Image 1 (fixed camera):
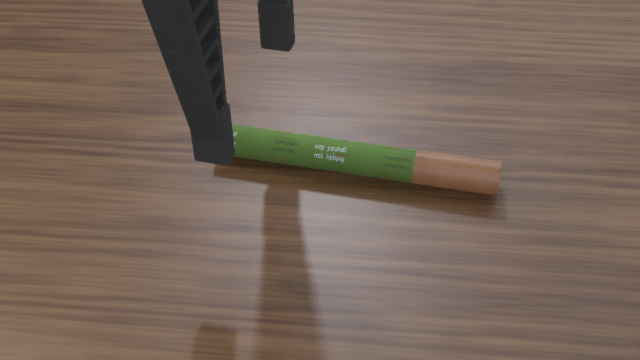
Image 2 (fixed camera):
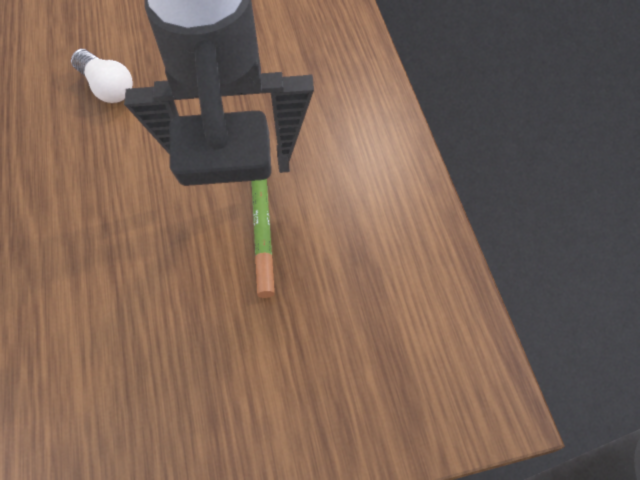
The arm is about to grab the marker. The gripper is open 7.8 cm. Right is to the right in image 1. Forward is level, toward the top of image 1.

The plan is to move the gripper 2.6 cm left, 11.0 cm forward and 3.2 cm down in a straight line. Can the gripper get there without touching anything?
Yes
